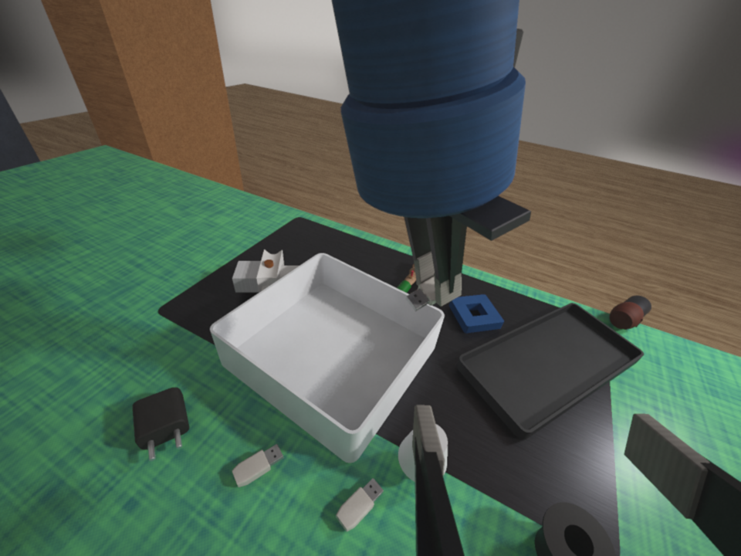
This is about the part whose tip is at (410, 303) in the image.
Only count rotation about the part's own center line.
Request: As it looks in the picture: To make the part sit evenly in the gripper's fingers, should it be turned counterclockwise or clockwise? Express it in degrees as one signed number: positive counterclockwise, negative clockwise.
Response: +21
